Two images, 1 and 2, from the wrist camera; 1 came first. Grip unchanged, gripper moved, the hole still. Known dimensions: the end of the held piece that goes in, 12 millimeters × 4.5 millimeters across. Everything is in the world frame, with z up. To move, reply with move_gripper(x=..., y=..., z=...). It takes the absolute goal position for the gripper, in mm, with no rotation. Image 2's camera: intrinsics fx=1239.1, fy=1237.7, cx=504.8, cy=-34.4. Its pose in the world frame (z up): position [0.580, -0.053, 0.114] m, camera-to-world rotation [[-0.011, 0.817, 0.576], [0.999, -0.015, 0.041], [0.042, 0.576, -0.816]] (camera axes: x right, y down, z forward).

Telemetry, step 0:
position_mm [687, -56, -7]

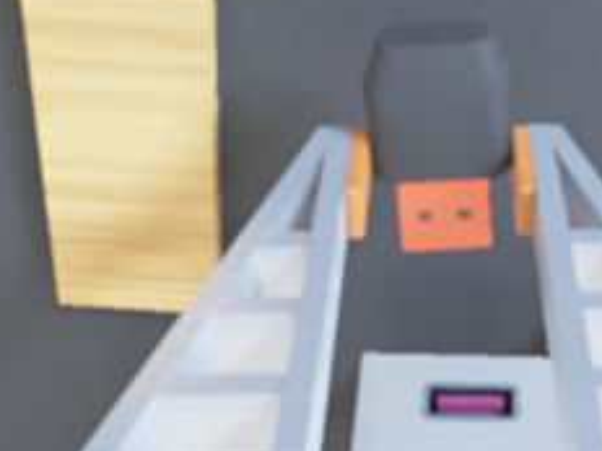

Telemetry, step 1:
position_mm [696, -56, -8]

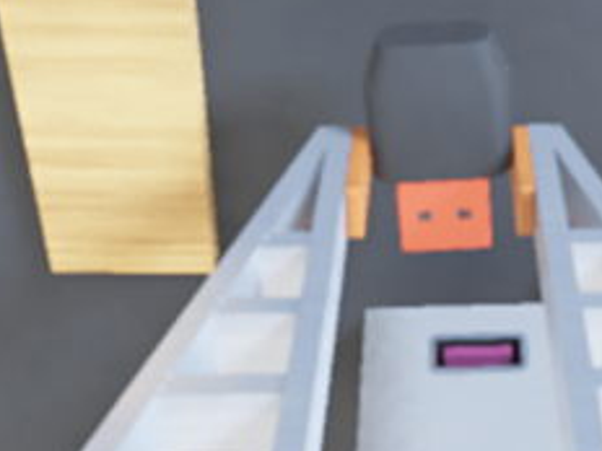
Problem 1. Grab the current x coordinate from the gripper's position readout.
696
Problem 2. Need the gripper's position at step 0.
[687, -56, -7]
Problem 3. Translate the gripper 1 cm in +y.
move_gripper(x=696, y=-46, z=-8)
